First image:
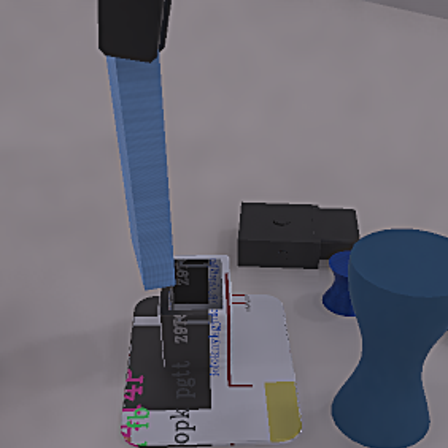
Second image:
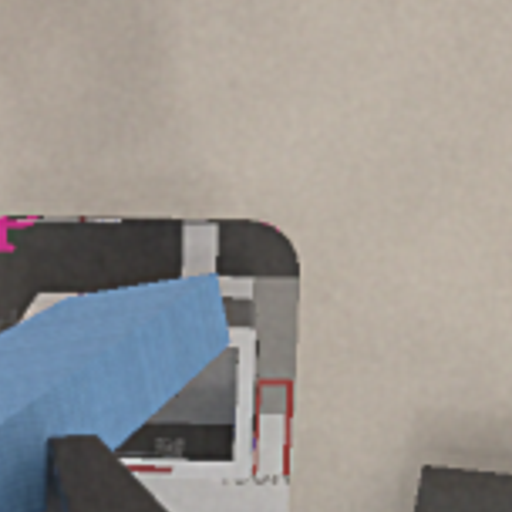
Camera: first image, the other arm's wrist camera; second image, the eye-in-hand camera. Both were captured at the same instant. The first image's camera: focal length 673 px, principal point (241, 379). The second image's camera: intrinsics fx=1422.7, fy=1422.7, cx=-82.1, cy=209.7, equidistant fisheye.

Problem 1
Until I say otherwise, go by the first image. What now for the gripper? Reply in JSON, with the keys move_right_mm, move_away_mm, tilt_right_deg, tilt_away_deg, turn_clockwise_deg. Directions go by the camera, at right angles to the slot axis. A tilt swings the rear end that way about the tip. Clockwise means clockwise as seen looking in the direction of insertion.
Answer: {"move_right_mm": 14.3, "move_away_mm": -3.0, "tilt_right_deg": 0, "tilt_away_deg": 14, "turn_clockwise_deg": 13}
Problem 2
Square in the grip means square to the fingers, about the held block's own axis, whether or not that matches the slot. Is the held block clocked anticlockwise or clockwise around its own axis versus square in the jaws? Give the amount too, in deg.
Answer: anticlockwise, 14°
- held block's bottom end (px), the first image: (153, 263)
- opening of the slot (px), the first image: (196, 283)
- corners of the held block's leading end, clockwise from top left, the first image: (131, 242), (161, 237), (175, 285), (144, 291)
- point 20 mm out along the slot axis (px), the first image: (194, 232)
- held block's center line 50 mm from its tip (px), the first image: (140, 140)
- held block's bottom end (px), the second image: (148, 319)
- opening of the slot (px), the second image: (134, 402)
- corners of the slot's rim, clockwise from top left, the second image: (33, 340), (238, 347), (234, 462), (32, 454)
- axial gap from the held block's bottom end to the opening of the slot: 6.9 mm
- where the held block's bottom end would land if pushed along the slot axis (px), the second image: (150, 309)
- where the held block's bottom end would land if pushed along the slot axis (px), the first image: (154, 280)
